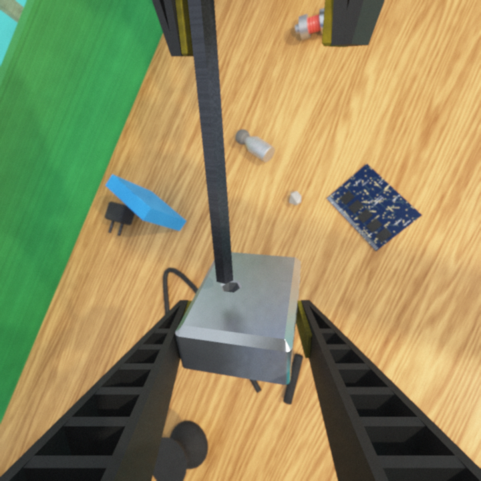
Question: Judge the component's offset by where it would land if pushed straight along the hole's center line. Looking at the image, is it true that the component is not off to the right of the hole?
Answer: Yes
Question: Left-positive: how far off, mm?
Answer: 1.7 mm
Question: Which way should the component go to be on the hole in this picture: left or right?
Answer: right
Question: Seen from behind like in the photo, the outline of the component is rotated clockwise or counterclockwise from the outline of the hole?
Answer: clockwise
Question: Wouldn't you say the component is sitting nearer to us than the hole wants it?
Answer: Yes
